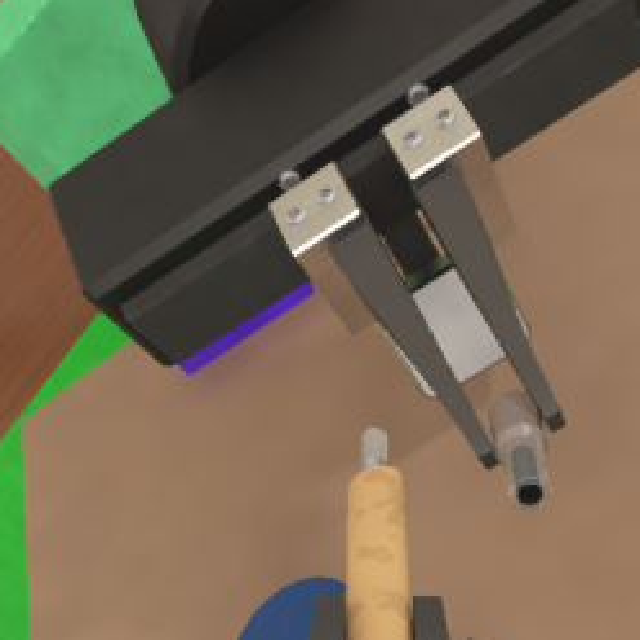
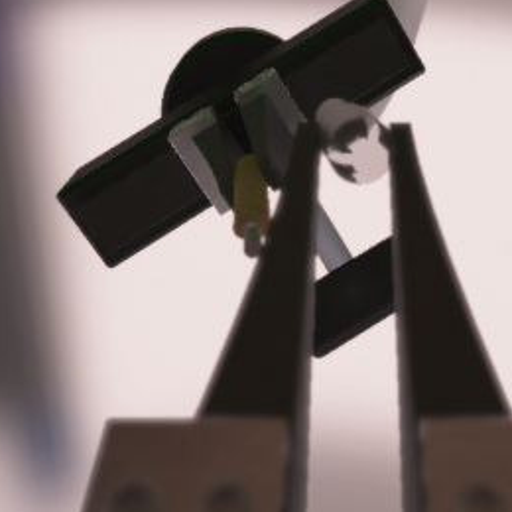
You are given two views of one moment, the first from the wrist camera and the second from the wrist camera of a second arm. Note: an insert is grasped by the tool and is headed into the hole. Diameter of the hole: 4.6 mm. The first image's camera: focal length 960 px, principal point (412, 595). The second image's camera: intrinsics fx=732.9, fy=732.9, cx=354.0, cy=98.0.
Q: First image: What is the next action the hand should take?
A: Move the insert 26.4 mm right and 20.7 mm away from the camera. Then guide it straight in.
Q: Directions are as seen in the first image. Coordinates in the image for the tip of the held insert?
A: (374, 437)
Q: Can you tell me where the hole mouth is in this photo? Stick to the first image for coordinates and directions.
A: (530, 495)
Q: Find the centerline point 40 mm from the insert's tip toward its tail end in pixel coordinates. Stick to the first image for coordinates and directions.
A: (377, 590)
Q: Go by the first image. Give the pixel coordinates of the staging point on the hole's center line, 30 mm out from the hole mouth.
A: (550, 599)
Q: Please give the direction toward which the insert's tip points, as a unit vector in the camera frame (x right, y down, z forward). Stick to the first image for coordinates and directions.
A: [-0.04, -0.64, 0.76]
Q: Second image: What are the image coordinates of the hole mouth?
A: (335, 117)
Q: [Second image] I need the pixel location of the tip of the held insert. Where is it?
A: (252, 249)
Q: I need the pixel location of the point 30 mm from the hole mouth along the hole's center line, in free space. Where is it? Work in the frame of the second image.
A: (317, 95)
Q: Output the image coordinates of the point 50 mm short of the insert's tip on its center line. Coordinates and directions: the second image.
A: (251, 184)
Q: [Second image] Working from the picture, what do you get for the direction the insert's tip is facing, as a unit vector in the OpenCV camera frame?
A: [0.14, 0.16, -0.98]
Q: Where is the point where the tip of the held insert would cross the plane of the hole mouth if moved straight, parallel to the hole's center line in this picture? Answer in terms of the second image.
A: (254, 264)
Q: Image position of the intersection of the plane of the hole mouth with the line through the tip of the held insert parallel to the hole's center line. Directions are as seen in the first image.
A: (375, 412)
